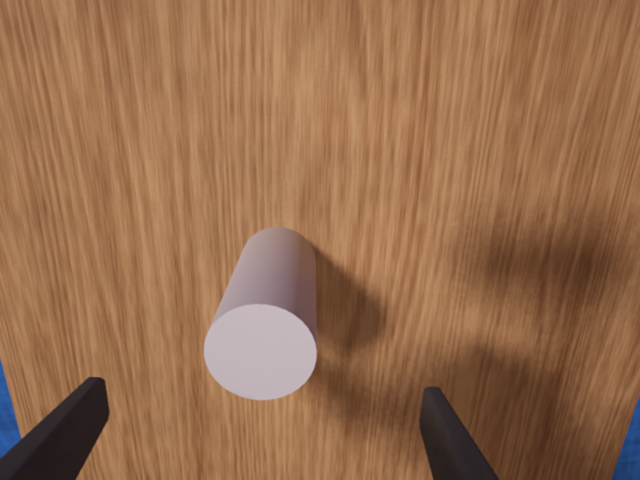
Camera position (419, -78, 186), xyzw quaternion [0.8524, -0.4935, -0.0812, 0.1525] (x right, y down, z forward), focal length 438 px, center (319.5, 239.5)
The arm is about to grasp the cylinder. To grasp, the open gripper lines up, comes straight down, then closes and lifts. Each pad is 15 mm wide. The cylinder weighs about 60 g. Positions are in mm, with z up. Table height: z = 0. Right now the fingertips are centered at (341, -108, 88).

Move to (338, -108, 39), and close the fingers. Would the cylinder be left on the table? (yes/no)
no

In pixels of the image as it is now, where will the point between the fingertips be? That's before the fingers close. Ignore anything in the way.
(276, 318)

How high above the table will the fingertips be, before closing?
39 mm

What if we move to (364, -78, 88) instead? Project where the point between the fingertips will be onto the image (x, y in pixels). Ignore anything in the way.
(202, 287)

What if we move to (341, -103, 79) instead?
(254, 374)

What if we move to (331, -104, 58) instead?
(250, 357)

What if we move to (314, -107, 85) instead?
(223, 455)

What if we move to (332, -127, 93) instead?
(311, 464)

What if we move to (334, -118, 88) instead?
(287, 434)

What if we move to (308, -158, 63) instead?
(353, 470)
